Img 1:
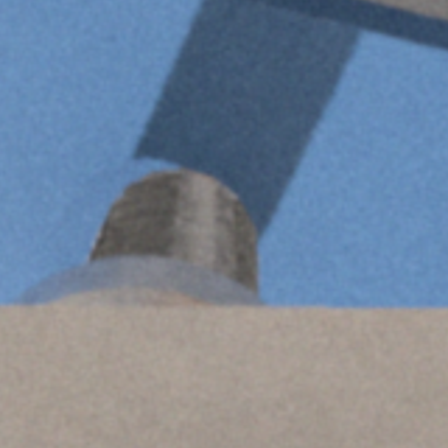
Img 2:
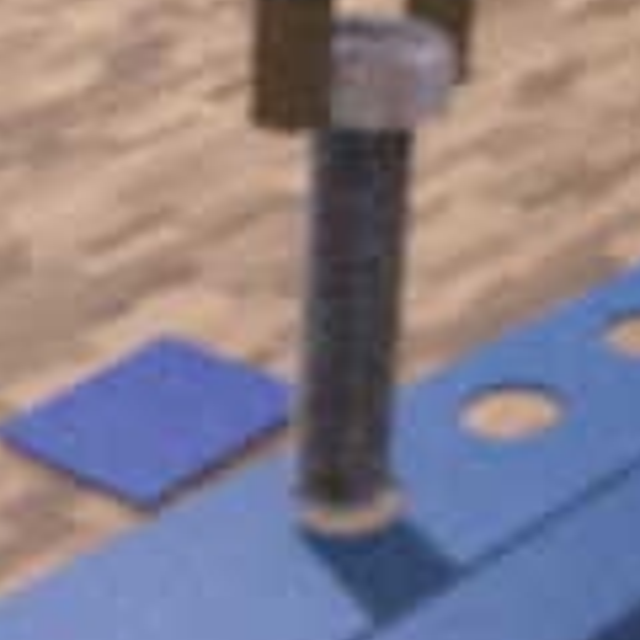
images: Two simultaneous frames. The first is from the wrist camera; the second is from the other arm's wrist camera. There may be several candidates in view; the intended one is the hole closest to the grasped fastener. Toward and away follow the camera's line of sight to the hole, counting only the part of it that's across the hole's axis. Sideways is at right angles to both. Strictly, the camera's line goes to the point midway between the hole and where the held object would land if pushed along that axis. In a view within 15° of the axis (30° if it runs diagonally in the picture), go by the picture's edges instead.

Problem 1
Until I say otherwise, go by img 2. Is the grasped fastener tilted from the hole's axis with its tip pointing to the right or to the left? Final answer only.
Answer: Left

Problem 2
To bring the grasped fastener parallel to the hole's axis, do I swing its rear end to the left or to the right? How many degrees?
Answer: Left, 8.8 degrees

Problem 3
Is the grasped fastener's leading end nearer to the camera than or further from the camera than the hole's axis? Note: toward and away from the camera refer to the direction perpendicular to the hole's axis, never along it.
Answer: Nearer

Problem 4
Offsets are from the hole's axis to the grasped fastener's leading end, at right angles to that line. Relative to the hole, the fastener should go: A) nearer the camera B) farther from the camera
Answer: B

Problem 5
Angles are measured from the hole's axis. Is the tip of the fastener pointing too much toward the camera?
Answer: Yes

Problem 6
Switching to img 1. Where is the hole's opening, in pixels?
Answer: (142, 242)

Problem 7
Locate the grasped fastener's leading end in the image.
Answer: (178, 246)

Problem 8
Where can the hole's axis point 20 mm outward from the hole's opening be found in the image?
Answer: (167, 299)

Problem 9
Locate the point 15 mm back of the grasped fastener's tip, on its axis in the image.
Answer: (171, 280)

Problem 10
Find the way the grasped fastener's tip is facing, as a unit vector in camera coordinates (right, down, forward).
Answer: [0.01, -0.26, 0.96]

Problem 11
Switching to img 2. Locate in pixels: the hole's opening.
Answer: (350, 499)

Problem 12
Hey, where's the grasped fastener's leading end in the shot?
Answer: (338, 490)

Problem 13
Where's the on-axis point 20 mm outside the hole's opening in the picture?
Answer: (338, 389)

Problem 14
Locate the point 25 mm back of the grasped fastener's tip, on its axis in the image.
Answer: (348, 340)

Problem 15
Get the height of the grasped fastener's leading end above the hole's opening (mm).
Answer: 3.8 mm

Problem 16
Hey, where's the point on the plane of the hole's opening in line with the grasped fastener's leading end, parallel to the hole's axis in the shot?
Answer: (340, 510)

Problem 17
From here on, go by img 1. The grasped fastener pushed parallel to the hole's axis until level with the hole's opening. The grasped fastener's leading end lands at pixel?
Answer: (173, 236)

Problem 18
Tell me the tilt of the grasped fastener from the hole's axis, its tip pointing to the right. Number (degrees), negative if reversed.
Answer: 7.7

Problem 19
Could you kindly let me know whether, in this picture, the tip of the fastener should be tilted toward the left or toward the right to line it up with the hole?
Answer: The tip should be tilted toward the left.
